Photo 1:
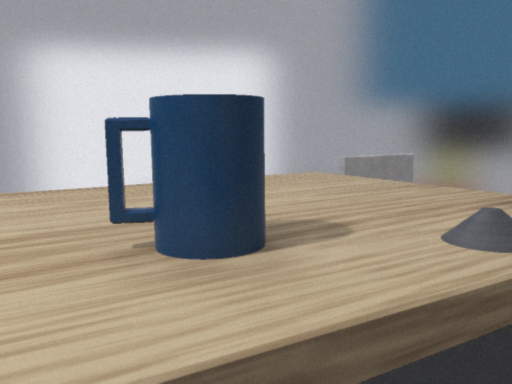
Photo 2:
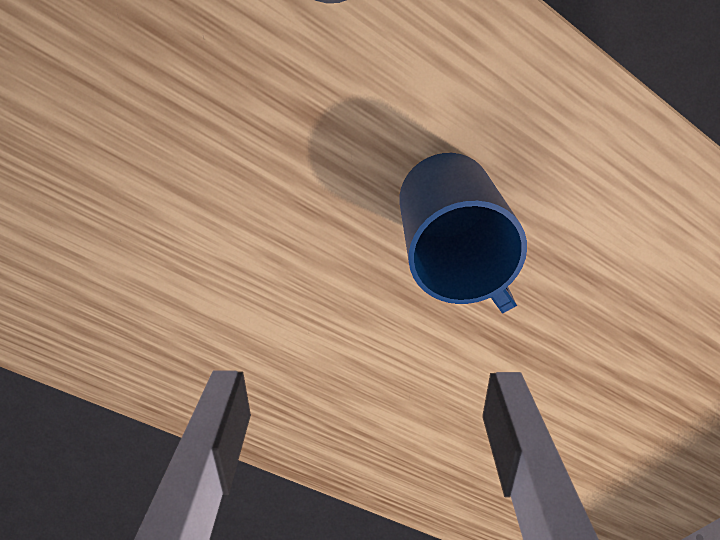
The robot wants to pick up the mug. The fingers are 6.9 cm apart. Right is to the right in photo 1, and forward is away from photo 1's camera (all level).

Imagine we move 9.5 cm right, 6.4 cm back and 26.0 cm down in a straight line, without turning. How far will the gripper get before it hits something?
About 26.9 cm
